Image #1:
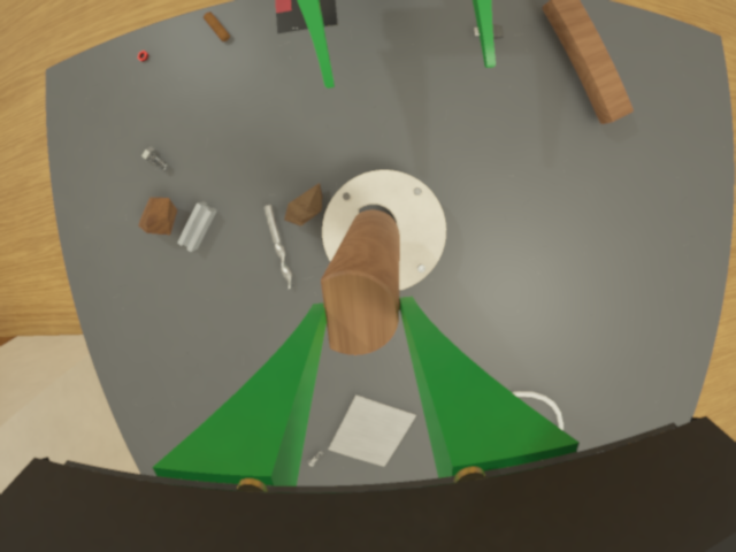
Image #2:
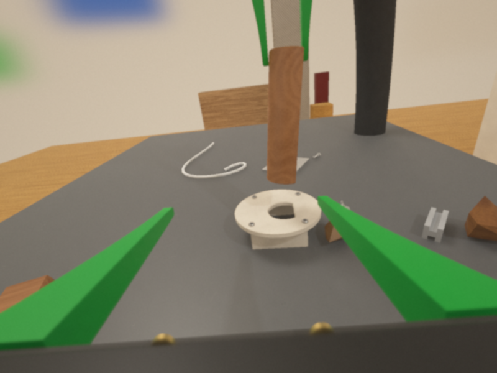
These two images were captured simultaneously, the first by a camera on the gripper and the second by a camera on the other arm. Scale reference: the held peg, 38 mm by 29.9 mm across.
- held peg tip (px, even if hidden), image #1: (372, 236)
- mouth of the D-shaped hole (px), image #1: (373, 227)
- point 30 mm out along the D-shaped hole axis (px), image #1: (374, 233)
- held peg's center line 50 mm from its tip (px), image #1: (367, 258)
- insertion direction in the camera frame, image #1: [-0.01, -0.26, 0.96]
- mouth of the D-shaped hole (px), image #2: (284, 209)
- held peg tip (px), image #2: (284, 179)
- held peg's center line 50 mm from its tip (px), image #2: (286, 132)
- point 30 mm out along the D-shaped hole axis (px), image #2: (283, 186)
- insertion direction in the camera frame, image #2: [0.12, 0.90, 0.42]
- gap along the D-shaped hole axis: 38.8 mm
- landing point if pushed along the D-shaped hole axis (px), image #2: (285, 209)
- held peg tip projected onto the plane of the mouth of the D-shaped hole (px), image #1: (371, 228)
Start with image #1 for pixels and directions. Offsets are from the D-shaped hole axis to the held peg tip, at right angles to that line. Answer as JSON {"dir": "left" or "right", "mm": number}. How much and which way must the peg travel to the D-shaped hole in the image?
{"dir": "right", "mm": 1.6}
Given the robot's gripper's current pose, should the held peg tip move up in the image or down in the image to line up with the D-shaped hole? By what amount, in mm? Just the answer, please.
up, 0.5 mm
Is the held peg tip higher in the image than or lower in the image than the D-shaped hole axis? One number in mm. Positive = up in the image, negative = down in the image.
-0.5
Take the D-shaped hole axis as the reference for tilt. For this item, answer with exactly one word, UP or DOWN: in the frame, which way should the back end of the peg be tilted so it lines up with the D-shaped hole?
UP
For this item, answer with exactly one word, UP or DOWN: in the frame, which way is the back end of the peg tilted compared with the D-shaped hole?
DOWN
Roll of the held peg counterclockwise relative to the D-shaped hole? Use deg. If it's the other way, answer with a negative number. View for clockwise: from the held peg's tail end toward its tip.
0
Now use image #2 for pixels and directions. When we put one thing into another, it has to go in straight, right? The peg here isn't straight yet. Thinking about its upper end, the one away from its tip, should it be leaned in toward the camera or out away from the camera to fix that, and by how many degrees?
In toward the camera, 5 degrees.
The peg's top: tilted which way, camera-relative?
Away from the camera.
